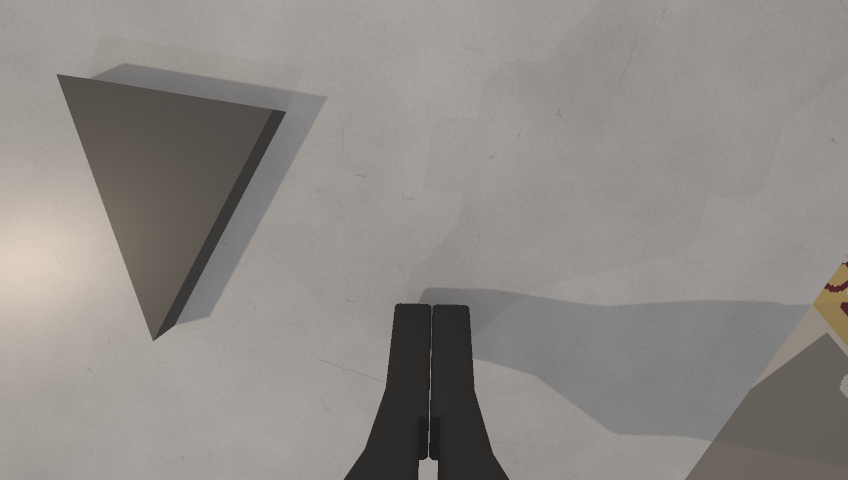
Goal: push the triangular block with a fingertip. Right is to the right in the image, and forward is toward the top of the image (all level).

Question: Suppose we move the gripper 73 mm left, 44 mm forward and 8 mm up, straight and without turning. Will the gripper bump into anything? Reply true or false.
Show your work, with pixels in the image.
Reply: Path of the gripper's tip: [431, 326] to [156, 178]
Height above the table: 4 mm to 12 mm
After 56 mm, a finger hits the triangular block at [217, 215].
Answer: true

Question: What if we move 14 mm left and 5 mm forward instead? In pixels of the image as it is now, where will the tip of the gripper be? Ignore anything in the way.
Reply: [383, 310]

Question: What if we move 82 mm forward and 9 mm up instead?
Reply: [432, 20]

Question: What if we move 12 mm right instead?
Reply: [471, 326]

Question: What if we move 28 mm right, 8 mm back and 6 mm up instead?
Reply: [530, 362]

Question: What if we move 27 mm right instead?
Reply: [524, 327]
